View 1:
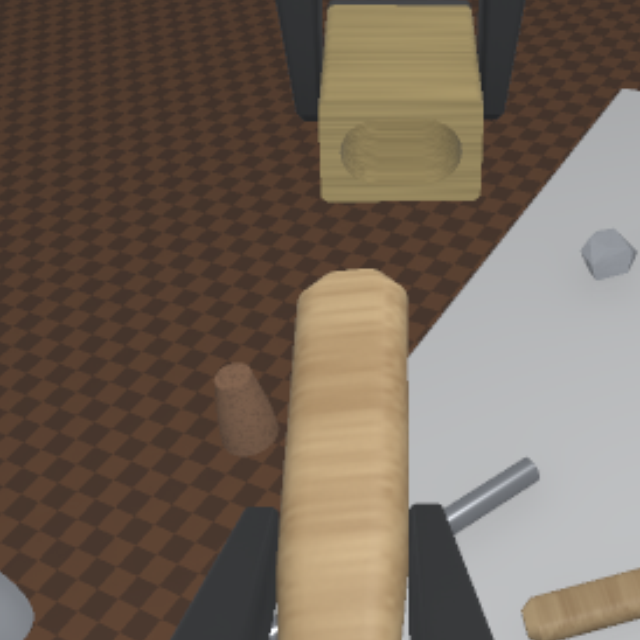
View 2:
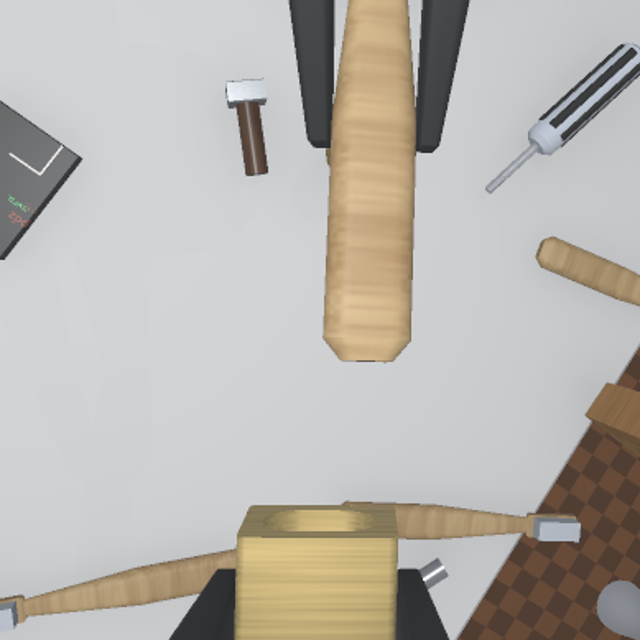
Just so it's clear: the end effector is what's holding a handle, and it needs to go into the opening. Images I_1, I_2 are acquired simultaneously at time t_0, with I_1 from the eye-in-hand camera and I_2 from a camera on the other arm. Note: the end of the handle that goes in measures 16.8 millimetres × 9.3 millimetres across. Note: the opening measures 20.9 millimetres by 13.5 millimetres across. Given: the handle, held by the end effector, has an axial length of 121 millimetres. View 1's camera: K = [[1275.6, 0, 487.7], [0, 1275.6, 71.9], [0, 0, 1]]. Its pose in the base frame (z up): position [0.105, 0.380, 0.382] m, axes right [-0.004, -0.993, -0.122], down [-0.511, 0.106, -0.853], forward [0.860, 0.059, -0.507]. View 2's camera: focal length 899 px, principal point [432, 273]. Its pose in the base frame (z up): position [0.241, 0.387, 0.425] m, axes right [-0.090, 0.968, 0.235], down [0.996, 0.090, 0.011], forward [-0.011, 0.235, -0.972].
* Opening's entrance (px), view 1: [401, 152]
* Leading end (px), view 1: [353, 282]
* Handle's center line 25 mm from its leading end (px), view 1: [348, 418]
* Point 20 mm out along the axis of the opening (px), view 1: [402, 221]
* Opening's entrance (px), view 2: [320, 520]
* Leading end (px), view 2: [366, 361]
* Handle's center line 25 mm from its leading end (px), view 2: [370, 231]
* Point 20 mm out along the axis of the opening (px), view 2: [323, 411]
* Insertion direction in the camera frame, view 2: [-0.03, 1.00, 0.01]
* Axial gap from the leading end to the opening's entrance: 0.0288 m
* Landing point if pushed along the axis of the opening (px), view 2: [362, 513]
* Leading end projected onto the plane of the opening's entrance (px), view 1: [357, 176]
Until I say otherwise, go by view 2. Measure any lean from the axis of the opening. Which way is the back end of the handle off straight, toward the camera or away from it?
Away from the camera, by 9°.
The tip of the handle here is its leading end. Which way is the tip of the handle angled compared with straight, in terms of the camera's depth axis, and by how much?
Toward the camera, 9°
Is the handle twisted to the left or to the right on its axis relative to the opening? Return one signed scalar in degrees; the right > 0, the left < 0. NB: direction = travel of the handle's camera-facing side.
8
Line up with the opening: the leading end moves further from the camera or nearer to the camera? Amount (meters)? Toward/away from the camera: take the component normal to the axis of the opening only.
Nearer, 0.0047 m
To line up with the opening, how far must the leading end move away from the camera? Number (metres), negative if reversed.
-0.0047
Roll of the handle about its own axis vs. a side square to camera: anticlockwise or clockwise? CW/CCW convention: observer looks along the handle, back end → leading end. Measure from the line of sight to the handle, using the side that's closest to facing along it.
Anticlockwise
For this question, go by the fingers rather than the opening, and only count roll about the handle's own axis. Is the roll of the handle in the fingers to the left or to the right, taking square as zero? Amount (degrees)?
Right, 8°
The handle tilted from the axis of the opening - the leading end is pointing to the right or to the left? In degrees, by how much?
Left, 1°
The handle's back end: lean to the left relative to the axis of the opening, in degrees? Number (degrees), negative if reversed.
-1
